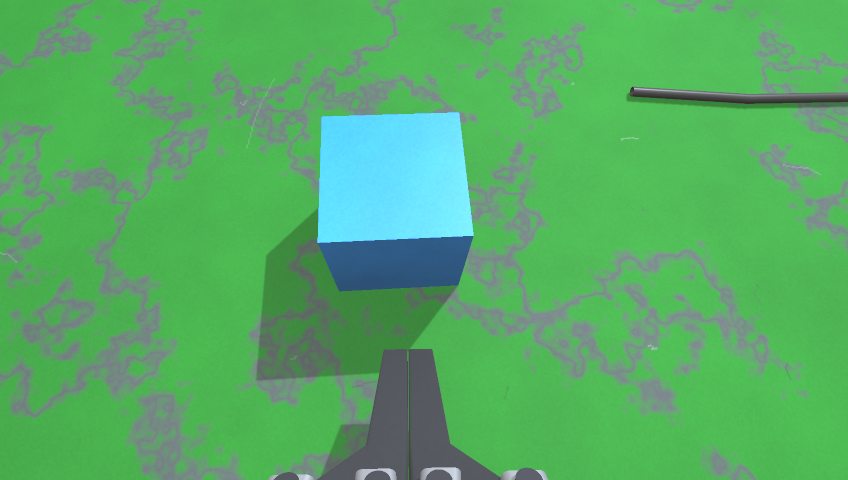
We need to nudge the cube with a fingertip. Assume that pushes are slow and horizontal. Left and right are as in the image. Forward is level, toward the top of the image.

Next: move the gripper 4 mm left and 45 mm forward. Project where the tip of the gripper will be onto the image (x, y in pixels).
(396, 228)

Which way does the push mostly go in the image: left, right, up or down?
up

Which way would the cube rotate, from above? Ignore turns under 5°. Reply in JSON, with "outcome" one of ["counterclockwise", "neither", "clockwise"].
{"outcome": "neither"}
